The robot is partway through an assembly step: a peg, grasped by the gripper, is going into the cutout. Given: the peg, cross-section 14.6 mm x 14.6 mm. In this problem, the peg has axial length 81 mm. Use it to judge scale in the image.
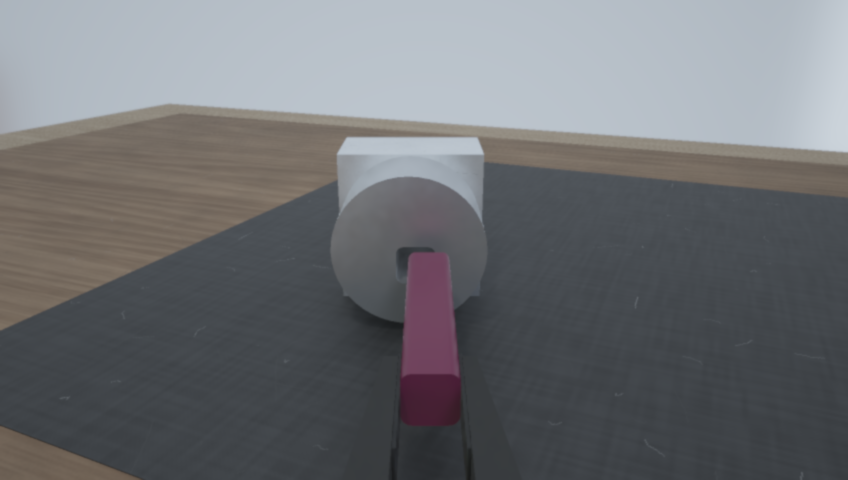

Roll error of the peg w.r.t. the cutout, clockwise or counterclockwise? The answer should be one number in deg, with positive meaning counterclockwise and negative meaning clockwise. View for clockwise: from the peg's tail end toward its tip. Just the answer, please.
0

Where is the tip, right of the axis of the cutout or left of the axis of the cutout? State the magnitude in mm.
4.9 mm right

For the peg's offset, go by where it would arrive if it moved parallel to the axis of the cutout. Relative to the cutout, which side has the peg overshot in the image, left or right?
Right

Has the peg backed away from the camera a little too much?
No

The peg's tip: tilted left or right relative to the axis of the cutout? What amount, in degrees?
0°

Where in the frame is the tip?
[428, 271]

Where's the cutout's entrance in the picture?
[415, 265]

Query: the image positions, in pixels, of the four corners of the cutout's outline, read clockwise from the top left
[395, 247], [435, 247], [435, 283], [396, 283]

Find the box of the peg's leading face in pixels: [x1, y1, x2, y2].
[408, 252, 449, 289]

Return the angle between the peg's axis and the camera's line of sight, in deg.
23

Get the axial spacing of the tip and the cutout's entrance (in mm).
10.6

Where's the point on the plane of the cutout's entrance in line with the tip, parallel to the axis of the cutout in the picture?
[428, 260]

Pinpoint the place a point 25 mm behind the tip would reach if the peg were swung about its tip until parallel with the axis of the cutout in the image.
[429, 301]
